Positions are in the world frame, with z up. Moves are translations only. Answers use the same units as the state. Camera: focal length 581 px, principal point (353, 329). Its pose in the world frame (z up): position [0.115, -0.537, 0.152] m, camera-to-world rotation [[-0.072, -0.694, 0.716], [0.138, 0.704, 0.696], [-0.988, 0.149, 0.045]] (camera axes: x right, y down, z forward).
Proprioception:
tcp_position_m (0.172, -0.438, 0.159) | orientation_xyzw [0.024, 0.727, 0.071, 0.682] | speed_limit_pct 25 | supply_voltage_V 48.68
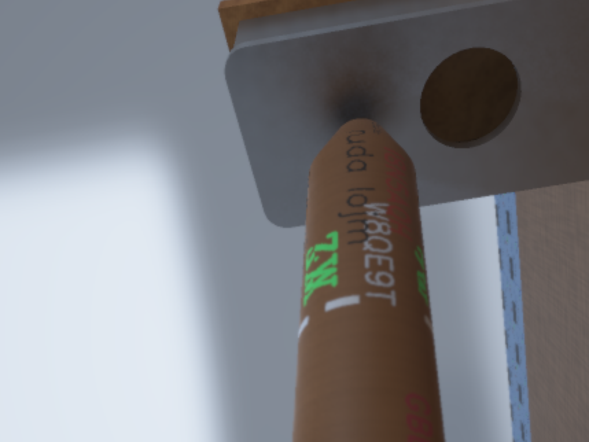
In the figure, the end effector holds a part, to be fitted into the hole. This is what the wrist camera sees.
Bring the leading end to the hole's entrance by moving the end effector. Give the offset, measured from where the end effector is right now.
(0.010, -0.002, -0.035)
